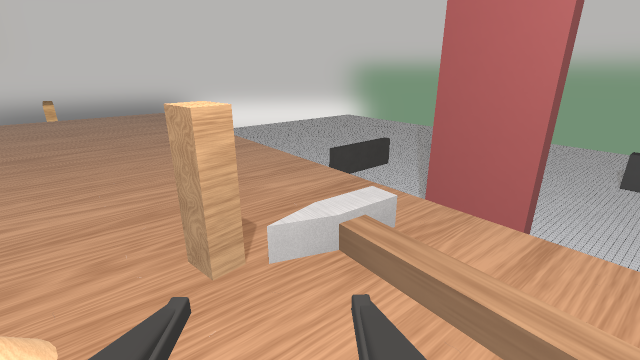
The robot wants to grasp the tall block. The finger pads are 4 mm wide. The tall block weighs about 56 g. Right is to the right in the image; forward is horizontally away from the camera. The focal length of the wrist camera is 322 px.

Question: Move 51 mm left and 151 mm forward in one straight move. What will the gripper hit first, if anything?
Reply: The tall block
